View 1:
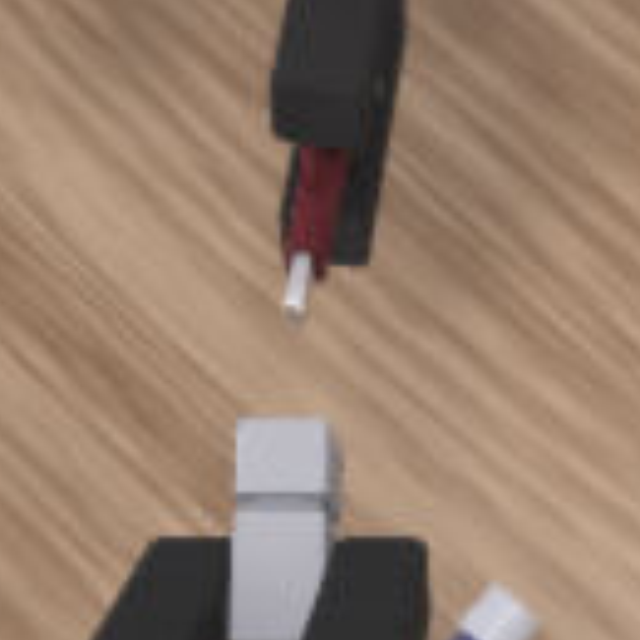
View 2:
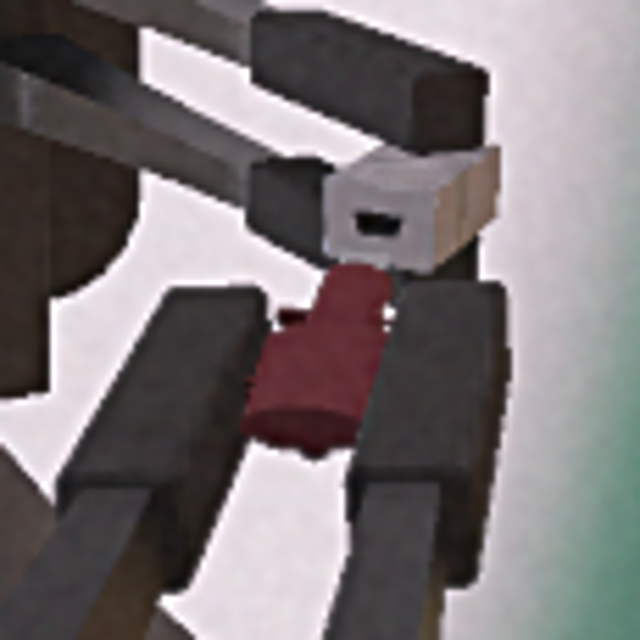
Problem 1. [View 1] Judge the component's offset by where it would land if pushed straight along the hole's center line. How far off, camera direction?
4.6 mm too far from the camera.

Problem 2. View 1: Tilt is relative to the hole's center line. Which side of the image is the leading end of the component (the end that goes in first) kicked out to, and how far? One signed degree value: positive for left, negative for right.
7°

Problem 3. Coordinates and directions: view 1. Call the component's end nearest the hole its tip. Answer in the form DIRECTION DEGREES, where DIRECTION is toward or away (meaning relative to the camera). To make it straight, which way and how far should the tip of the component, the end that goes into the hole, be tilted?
away 13

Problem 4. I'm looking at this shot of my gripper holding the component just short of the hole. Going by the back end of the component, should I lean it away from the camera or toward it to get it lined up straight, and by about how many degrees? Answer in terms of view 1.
Toward the camera, 13°

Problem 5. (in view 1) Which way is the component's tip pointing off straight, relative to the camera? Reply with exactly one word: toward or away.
toward
